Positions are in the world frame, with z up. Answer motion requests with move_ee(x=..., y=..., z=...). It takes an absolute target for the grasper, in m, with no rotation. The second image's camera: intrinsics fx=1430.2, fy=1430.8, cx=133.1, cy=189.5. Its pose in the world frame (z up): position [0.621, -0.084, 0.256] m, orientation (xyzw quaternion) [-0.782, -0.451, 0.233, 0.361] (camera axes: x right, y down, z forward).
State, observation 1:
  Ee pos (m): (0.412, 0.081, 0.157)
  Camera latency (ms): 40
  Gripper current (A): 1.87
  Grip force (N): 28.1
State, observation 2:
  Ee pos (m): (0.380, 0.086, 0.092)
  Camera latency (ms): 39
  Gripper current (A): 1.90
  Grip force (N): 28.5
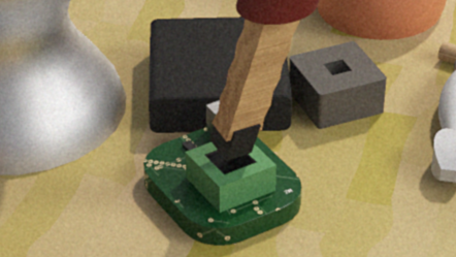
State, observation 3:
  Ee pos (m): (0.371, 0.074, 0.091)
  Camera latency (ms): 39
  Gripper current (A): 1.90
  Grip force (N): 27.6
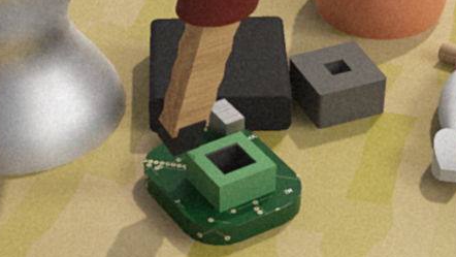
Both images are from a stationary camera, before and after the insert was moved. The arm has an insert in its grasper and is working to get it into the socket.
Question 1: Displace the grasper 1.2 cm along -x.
move_ee(x=0.359, y=0.074, z=0.091)
